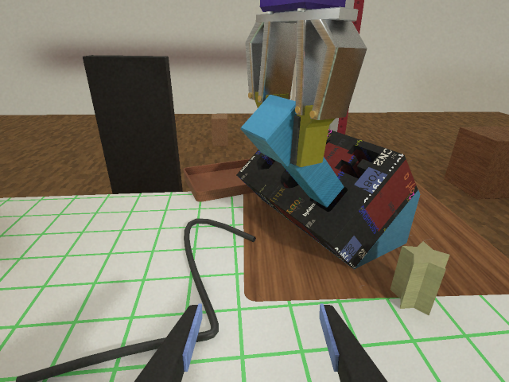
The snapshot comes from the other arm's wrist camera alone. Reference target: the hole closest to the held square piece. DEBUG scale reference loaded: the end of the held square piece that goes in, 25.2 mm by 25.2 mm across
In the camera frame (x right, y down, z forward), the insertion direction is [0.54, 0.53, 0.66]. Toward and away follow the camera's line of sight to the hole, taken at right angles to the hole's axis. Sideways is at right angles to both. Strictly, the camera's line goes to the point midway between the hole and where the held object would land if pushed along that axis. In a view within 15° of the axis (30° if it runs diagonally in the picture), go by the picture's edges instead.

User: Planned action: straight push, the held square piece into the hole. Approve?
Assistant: Yes. It's lined up and straight, so slide it straight in.
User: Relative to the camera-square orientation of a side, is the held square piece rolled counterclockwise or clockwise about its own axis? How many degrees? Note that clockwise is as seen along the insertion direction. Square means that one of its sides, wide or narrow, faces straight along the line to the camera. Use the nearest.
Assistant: 18° counterclockwise
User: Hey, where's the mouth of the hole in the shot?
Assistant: (328, 194)
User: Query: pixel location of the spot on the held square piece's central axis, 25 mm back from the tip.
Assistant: (314, 176)
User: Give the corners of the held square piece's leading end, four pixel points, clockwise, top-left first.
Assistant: (325, 176), (344, 186), (326, 207), (308, 196)
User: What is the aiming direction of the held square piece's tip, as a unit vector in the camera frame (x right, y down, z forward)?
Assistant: [0.54, 0.53, 0.66]
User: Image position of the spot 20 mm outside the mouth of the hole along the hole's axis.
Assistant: (319, 183)
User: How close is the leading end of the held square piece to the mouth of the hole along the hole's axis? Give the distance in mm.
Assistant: 5.6 mm
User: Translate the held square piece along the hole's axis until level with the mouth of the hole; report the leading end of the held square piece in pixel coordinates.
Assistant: (328, 194)
